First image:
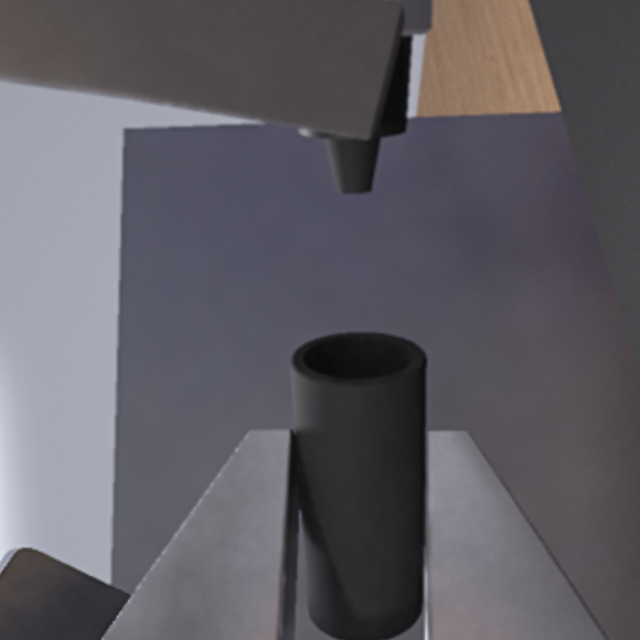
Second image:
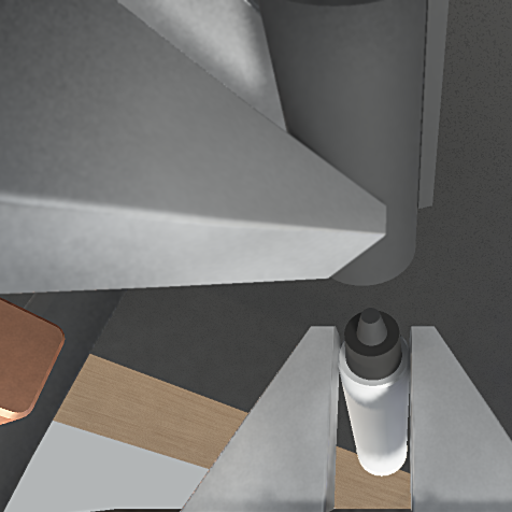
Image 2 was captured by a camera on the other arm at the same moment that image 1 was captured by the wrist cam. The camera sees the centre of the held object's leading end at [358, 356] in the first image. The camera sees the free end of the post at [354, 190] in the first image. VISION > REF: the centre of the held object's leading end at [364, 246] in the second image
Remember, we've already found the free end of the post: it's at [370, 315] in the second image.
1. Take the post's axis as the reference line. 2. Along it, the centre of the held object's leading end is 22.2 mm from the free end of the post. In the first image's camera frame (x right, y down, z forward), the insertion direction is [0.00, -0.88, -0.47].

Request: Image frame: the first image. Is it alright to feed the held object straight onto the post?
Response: Yes. It's lined up and straight, so guide it straight on.
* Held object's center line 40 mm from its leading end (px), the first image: [364, 587]
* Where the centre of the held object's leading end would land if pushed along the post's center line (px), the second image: [370, 315]
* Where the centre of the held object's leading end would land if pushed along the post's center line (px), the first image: [354, 190]
